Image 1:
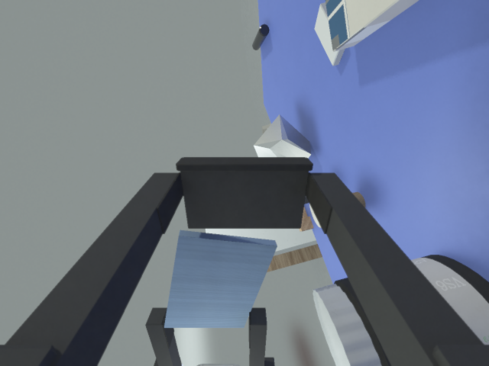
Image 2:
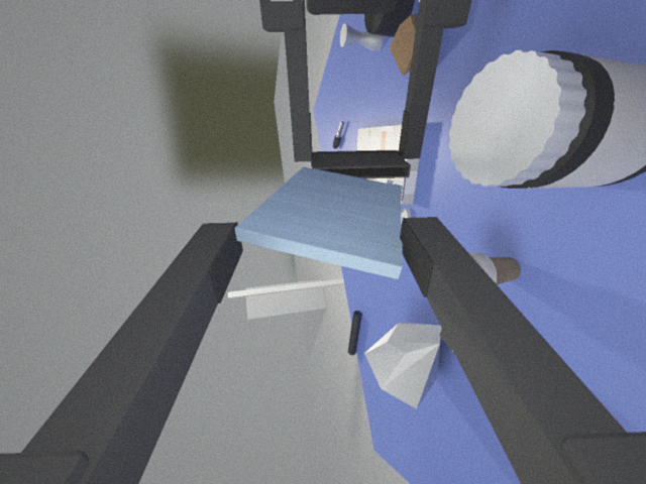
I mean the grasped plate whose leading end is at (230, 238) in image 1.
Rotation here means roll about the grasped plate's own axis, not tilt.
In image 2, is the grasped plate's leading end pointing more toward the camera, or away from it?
Away

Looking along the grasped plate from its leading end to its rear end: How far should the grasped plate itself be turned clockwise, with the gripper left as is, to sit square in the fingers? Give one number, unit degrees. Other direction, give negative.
8
